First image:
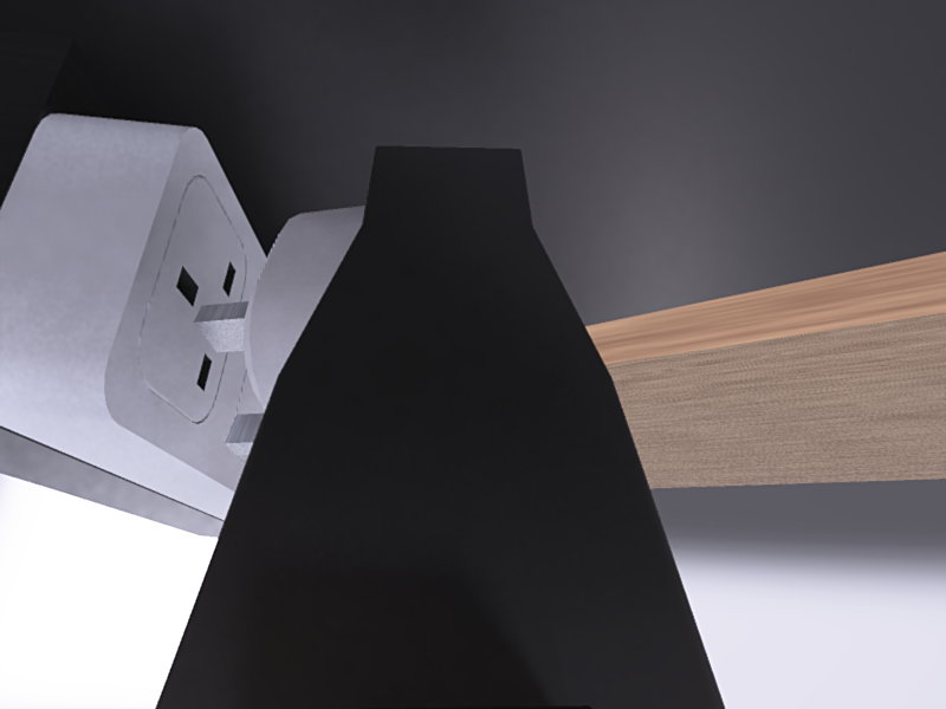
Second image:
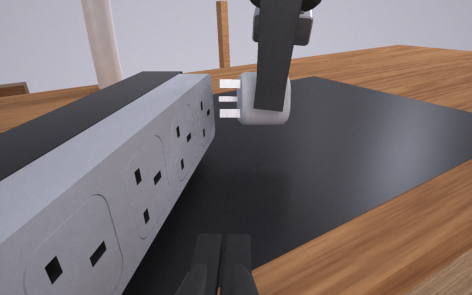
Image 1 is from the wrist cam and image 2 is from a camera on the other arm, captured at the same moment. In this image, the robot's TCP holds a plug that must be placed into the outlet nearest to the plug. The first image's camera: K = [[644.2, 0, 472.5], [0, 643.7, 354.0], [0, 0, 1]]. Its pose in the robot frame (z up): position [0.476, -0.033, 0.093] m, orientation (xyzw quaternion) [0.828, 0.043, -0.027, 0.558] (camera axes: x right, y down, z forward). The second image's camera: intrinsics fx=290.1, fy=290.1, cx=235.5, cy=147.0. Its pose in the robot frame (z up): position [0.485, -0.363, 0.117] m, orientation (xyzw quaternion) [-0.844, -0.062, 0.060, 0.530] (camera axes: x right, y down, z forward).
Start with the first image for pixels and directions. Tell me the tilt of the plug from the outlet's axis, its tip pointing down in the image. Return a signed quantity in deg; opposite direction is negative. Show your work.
Tip at (227, 356)
10 mm back along its center line: (276, 353)
If it were straight, that would be at (281, 361)
The difference has a component of 8.8 px up in the image
At about 5.45 px/mm, that's 8.8 / 5.45 = 1.6 mm
Its rear end leans asin(1.6 / 10) = 9° that way, so its tip points down in the image
So: 9

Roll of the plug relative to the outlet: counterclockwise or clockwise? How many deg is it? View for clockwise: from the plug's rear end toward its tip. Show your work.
Across its tip, its midline runs from (200, 420) to (251, 301)
Matched to the outlet, that would run from (214, 430) to (240, 289)
So it's rolled about 17° clockwise
So: Clockwise, 17 degrees

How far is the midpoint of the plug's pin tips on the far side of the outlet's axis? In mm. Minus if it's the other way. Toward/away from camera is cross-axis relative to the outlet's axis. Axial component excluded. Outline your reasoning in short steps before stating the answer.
The first image: tip at (227, 356), outlet at (201, 304)
The second image: tip at (218, 98), outlet at (206, 115)
Let g be the gap along the axis, d the offset away from the first image's camera, and s the offset downward in the first image
s ≈ 9.4 mm
In the first image it looks 5.2 mm out along the axis: 0.92 g + 0.39 d - 0.01 s = 5.2
In the second image it looks -13.4 mm across the axis (down is positive): 0.67 d - 0.75 s = -13.4
Solving: g = 9.8 mm, d = -9.5 mm
So: -9.5

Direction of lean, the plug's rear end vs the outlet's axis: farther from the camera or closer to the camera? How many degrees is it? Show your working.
If it were straight, the plug would be seen about 69° from end-on
It's seen about 57° from end-on
Its rear end leans 69 - 57 = 12° closer to the camera, so its tip points farther from the camera
So: Closer, 12 degrees

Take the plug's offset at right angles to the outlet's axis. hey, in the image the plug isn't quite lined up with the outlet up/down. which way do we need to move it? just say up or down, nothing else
up

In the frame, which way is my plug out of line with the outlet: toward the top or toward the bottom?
bottom
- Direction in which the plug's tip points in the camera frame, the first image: [-0.97, 0.06, 0.22]
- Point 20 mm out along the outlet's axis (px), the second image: (230, 116)
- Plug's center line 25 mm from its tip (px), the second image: (249, 98)
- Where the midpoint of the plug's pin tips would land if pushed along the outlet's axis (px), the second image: (206, 98)
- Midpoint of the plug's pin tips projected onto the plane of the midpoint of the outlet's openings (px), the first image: (175, 351)
